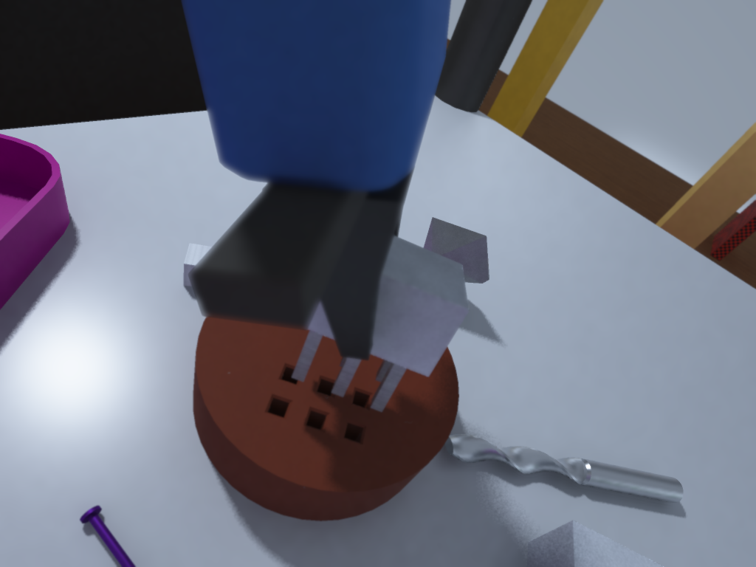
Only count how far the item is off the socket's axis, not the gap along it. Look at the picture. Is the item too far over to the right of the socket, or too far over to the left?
right
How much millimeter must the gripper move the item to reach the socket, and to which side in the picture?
2 mm to the left
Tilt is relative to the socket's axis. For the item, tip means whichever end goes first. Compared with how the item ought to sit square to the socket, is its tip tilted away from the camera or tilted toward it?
Toward it
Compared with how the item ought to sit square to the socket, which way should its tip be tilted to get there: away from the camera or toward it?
Away from the camera
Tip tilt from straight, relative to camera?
13° toward the camera.
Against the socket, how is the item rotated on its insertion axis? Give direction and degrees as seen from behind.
Clockwise 2°
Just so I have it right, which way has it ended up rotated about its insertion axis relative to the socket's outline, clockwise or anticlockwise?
Clockwise
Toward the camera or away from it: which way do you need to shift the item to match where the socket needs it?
Toward
